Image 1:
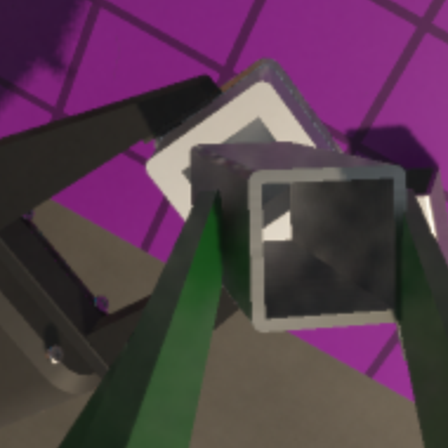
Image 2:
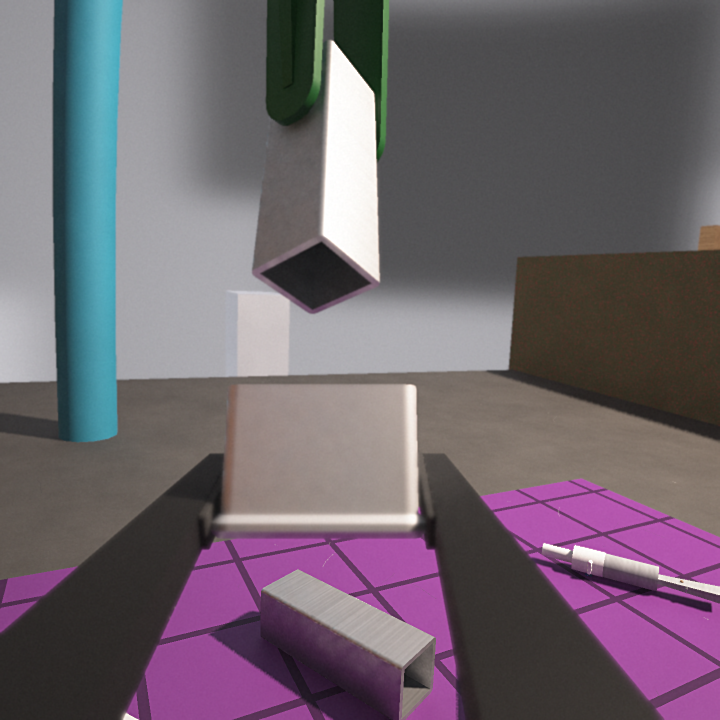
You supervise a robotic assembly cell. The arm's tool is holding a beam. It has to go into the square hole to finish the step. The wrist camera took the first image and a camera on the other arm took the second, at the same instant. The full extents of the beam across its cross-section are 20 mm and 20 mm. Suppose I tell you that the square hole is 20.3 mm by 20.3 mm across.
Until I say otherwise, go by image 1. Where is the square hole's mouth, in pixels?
[248, 182]
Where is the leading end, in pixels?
[245, 197]
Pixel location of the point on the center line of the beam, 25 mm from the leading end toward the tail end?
[271, 212]
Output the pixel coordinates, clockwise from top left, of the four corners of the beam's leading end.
[189, 144], [297, 141], [299, 247], [193, 253]
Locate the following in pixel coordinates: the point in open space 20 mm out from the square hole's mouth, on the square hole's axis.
[242, 210]
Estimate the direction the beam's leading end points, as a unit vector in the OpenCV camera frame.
[-0.22, -0.09, 0.97]
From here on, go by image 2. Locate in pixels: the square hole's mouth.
[327, 399]
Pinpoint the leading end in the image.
[316, 278]
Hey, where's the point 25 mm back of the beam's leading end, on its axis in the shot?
[320, 192]
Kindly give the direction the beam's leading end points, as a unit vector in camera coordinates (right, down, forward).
[0.01, 0.87, -0.49]
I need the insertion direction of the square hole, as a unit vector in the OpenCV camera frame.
[0.00, 0.98, -0.22]
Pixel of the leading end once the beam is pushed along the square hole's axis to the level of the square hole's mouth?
[313, 401]
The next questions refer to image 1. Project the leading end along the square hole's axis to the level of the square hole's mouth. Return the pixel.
[252, 162]
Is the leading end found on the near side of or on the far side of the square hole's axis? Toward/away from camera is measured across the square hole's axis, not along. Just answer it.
near side
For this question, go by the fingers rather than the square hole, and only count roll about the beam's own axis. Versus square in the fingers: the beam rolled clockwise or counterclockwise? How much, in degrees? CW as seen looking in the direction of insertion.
counterclockwise, 1°
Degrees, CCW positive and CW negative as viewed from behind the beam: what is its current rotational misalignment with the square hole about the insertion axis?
-36°
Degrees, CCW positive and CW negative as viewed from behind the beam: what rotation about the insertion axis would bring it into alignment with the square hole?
36°
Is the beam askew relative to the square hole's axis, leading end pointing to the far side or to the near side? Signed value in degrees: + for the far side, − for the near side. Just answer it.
13
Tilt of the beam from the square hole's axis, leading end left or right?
left
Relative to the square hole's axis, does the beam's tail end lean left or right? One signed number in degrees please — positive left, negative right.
-11
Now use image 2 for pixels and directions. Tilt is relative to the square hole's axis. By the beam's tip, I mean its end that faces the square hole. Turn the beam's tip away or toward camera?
away
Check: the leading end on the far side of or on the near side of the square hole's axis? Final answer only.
far side
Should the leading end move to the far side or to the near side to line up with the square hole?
near side
